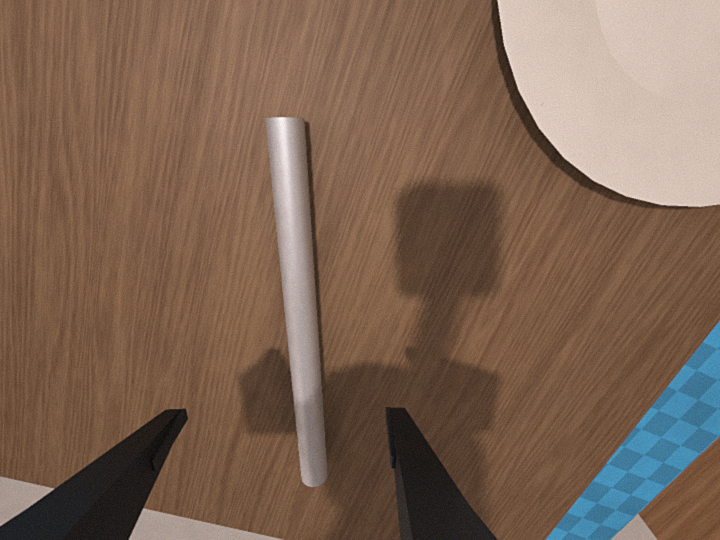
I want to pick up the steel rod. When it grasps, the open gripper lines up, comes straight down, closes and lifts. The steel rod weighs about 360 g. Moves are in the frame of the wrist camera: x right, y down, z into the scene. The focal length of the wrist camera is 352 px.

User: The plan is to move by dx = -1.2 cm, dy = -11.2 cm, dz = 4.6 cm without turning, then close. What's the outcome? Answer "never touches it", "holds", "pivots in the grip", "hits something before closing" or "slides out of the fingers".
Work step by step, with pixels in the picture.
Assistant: Open fingertips: [211, 122] and [351, 122]
Their height above the table: 0.4 cm
Way in: clear.
The fingers overlap it by 1.3 cm from their tips.
Width at the pads: 1.6 cm
Once gripped, the pads press on it head-on.
Weight: about 360 g
Center of mass: [302, 331], 10.5 cm horizontally from the middle of where it's gripped
That's more twist than the pads can resist.
Answer: pivots in the grip

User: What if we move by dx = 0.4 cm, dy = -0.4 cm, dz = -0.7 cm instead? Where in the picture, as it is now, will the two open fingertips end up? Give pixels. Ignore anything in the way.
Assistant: [190, 408] and [402, 406]

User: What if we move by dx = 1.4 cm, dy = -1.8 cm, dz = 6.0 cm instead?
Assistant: [276, 325] and [405, 325]

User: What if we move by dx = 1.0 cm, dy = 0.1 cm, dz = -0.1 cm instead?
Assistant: [217, 417] and [417, 416]

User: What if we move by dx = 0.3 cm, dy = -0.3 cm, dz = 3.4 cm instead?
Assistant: [234, 373] and [386, 371]

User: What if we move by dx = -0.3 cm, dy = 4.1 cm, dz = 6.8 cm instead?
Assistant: [246, 439] and [370, 438]
